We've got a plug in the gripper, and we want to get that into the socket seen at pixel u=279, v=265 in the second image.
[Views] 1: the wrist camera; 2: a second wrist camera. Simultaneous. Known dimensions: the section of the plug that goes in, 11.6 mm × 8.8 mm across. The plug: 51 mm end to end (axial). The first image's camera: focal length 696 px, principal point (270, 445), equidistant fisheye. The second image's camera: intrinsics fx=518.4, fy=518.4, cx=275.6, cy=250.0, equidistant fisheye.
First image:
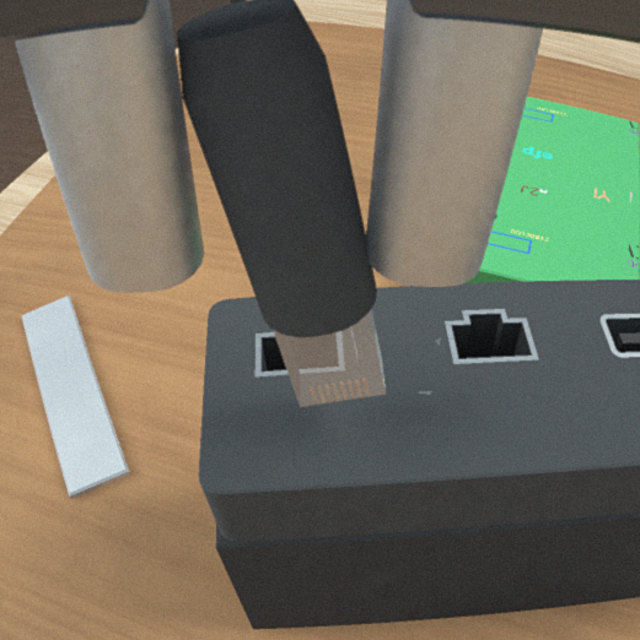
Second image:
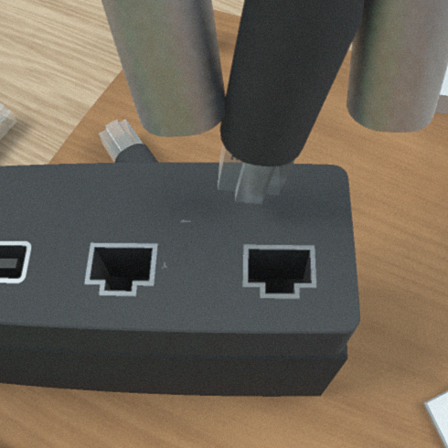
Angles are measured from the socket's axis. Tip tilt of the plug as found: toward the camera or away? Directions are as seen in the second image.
As found, the tip is tilted 5.1° away from the camera.
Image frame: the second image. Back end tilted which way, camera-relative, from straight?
Toward the camera.
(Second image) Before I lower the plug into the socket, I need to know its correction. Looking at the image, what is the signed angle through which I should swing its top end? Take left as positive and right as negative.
8.5°
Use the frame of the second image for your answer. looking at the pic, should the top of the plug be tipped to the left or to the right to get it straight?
left
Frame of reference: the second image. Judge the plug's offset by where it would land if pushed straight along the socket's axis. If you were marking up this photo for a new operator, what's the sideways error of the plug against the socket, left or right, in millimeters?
Left, 7 mm
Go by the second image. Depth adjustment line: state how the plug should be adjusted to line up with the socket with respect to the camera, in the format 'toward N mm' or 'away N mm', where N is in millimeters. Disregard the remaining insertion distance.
toward 14 mm
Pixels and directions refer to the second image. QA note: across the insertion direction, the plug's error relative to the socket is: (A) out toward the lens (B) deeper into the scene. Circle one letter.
B
